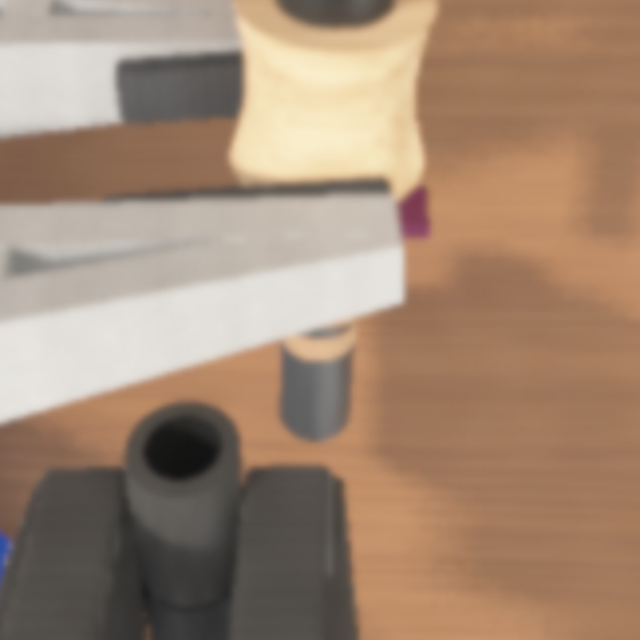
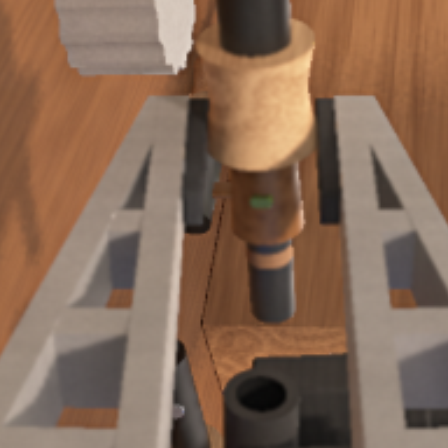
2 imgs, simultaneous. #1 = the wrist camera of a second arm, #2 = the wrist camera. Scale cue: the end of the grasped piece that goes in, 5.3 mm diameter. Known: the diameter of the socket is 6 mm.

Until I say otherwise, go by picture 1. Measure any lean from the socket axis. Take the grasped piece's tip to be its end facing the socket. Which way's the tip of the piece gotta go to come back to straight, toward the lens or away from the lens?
Away
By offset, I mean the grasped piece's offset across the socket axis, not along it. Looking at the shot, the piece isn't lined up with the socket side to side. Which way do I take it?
Left
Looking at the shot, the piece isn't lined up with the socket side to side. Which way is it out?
Right
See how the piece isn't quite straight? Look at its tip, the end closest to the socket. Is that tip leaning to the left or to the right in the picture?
Left
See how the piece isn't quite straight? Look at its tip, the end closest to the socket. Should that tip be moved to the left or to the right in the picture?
Right
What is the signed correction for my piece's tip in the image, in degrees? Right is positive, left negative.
3°
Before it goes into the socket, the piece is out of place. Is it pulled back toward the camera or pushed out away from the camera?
Pulled back
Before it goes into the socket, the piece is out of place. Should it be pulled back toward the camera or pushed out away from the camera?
Pushed out
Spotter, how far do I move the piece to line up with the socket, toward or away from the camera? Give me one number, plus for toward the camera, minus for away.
-1.7 mm
